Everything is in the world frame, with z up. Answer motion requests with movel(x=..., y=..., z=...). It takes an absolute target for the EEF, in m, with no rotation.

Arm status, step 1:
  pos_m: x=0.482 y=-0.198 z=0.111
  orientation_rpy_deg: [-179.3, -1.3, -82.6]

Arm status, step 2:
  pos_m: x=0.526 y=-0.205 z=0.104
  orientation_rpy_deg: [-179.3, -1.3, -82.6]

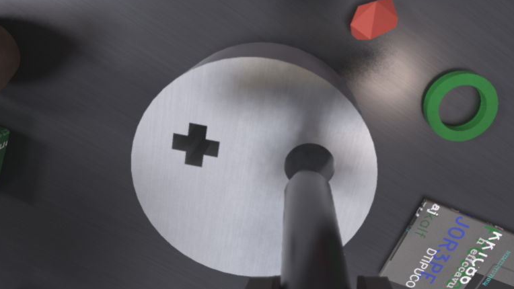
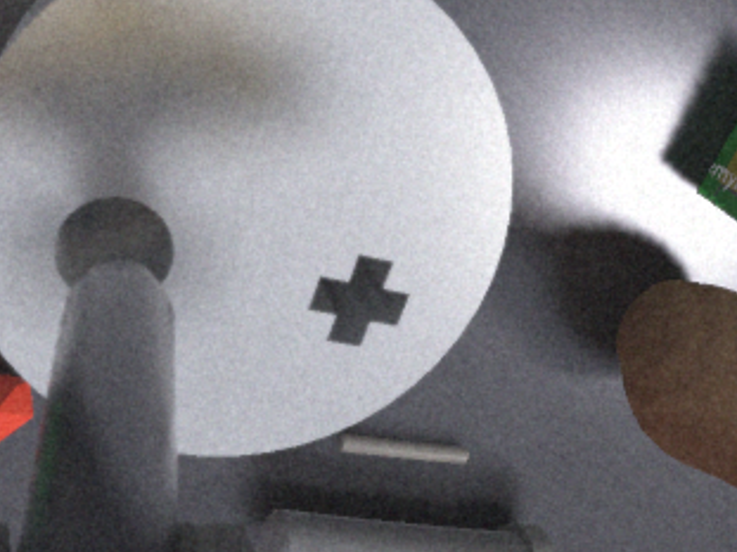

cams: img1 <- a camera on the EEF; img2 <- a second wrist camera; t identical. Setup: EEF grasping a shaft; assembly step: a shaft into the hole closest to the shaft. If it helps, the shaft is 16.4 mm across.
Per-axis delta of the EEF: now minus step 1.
x=0.044 y=-0.007 z=-0.007
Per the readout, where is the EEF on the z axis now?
0.104
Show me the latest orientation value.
[-179.3, -1.3, -82.6]
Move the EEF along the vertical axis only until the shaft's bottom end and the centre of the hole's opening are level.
movel(x=0.526, y=-0.205, z=0.092)
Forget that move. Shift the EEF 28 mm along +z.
movel(x=0.526, y=-0.205, z=0.132)
